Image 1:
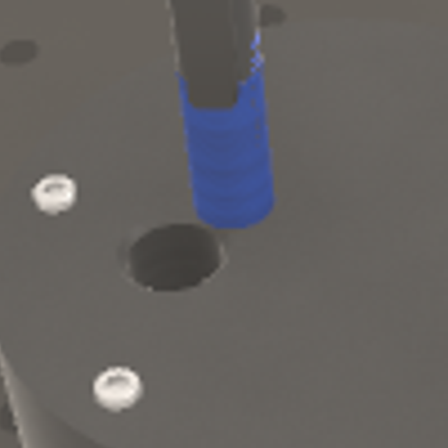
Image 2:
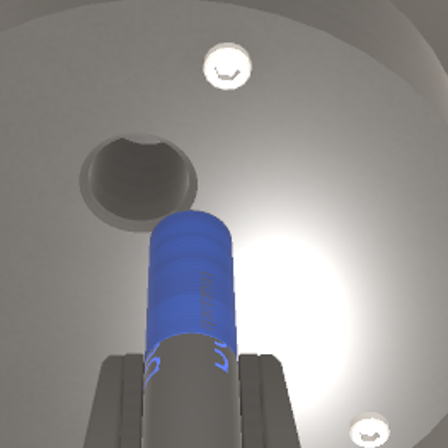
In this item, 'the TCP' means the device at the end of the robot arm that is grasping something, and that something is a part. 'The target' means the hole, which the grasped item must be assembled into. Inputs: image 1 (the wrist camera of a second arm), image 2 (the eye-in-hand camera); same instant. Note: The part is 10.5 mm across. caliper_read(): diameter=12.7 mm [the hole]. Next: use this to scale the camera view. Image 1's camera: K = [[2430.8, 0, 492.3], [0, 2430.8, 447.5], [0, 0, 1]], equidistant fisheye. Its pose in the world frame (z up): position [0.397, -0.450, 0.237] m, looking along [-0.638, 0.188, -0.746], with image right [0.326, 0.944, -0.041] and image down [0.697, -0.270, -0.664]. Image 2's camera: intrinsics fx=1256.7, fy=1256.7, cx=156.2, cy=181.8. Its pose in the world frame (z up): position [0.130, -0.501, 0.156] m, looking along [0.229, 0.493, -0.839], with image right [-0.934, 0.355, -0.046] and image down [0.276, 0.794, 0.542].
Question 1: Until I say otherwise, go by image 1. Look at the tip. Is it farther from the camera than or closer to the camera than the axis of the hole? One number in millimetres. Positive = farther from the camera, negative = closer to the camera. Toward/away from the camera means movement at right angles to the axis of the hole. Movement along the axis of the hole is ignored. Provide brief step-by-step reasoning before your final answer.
Image 1: tip at (234, 205), hole at (173, 251)
Image 2: tip at (190, 241), hole at (138, 184)
Let g be the gap along the axis, d the offset away from image 1's camera, and s the offset to the right in image 1
s ≈ 8.8 mm
In image 1 it looks 4.3 mm out along the axis: 0.73 g + 0.68 d - 0.01 s = 4.3
In image 2 it looks 7.4 mm across the axis (right is positive): 0.95 d + 0.32 s = 7.4
Solving: g = 1.5 mm, d = 4.8 mm
=> 4.8
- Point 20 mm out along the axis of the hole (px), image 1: (151, 133)
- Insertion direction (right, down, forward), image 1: [0.04, 0.66, 0.75]
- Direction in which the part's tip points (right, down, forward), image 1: [0.01, 0.68, 0.73]
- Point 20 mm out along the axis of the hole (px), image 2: (128, 281)
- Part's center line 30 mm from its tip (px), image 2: (191, 410)
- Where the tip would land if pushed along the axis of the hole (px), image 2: (191, 234)
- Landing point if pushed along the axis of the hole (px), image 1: (236, 214)

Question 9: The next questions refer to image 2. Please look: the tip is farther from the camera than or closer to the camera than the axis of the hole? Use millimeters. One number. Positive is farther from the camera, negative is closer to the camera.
7.1

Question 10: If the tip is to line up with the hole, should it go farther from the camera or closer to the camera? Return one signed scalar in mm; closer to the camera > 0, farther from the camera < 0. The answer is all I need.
7.1
